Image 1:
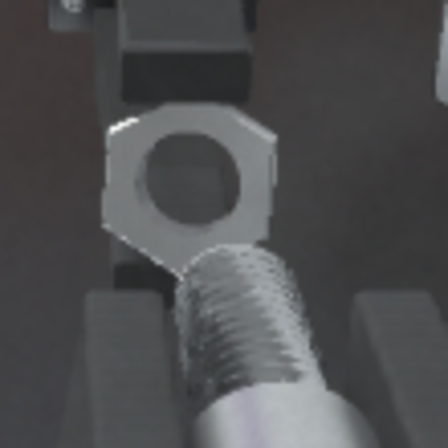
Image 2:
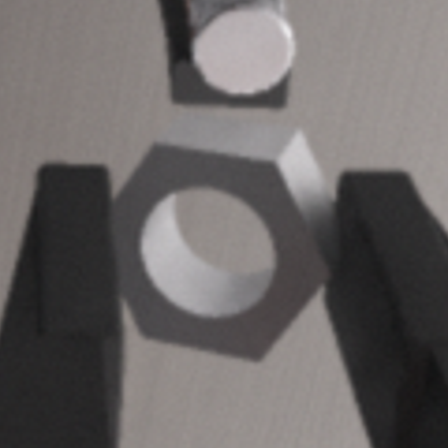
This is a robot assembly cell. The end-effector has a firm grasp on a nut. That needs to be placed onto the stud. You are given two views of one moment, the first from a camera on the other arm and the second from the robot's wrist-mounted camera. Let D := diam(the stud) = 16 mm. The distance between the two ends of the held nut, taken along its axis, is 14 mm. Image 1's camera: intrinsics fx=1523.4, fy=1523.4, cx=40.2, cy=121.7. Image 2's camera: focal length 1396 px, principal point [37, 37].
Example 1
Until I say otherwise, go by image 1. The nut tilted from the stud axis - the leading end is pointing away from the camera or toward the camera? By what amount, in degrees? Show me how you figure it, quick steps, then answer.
Leading end at [187, 184]
10 mm back along its center line: [192, 178]
If it were straight, that would be at [182, 157]
The difference has a component of 20.4 px away from the camera
At about 5.67 px/mm, that's 20.4 / 5.67 = 3.6 mm
Its rear end leans asin(3.6 / 10) = 21° that way, so its leading end points toward the camera
Answer: toward, 21°
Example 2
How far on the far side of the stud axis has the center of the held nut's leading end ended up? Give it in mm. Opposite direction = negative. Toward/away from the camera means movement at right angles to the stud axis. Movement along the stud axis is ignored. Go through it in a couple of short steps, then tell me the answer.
Image 1: leading end at [187, 184], stud at [234, 296]
Image 2: leading end at [234, 214], stud at [243, 51]
Let g be the gap along the axis, d the offset away from image 1's camera, and s the offset to the right in image 1
s ≈ -2.9 mm
In image 1 it looks 18.3 mm out along the axis: 0.5 g - 0.87 d - 0.01 s = 18.3
In image 2 it looks -5.1 mm across the axis (right is positive): -0.88 d + 0.48 s = -5.1
Solving: g = 43.9 mm, d = 4.2 mm
Answer: 4.2
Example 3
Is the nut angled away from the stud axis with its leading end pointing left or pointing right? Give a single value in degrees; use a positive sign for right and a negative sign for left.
-6
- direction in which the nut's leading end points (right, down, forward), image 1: [-0.18, 0.05, -0.98]
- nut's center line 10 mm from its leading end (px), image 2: [214, 242]
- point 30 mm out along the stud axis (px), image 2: [262, 148]
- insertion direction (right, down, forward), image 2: [0.05, -0.43, 0.90]
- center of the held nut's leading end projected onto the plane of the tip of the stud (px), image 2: [212, 60]
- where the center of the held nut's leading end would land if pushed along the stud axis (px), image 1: [218, 329]
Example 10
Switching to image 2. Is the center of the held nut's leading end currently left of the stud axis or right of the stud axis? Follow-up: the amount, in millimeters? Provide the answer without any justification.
left, 5.1 mm
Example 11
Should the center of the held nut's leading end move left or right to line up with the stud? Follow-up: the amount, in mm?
right, 5.1 mm
